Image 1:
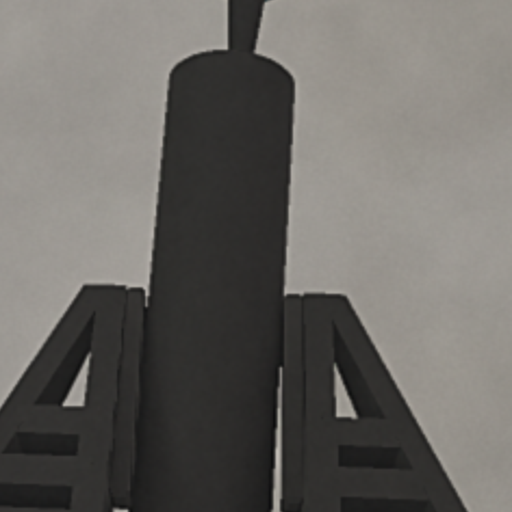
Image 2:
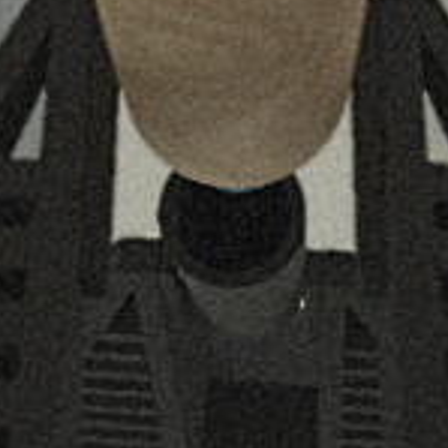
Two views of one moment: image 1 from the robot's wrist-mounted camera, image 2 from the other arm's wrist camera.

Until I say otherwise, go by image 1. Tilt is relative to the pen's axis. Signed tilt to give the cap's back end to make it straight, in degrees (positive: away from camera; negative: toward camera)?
-4°

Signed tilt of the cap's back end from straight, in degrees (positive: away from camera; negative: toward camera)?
+4°

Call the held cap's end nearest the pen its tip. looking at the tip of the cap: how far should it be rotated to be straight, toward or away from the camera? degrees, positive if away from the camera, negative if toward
+4°

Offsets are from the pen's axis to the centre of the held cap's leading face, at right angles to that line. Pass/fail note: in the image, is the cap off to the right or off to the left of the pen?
Off to the left

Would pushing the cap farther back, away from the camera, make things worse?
No

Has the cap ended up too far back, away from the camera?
No
